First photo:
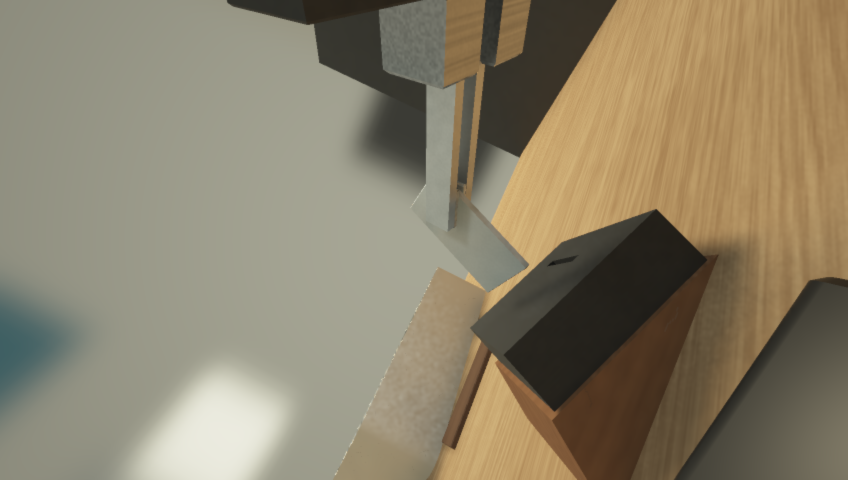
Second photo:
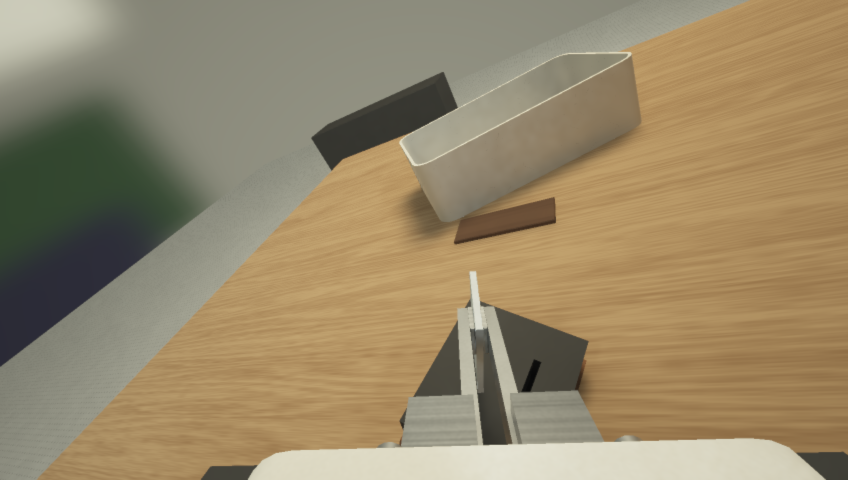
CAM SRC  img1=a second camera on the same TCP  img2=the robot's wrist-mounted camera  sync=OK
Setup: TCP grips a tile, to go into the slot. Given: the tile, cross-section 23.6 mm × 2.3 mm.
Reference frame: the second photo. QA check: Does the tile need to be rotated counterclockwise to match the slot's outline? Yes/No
No
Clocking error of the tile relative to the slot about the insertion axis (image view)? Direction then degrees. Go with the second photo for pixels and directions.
CCW 29 deg
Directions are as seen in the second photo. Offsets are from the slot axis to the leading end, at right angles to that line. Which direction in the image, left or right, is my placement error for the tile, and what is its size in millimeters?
Left, 20.3 mm
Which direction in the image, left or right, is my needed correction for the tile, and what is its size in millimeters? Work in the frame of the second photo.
Right, 20.3 mm
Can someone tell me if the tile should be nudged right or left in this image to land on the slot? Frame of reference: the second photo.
It should be nudged right.
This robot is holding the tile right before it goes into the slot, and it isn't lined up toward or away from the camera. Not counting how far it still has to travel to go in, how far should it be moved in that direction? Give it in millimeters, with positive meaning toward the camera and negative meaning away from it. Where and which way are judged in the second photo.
+1.6 mm
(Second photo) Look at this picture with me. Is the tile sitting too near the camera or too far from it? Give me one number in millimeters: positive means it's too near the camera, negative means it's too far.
-1.6 mm
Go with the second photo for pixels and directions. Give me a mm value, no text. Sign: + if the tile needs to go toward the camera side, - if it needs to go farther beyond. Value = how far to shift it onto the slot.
1.6
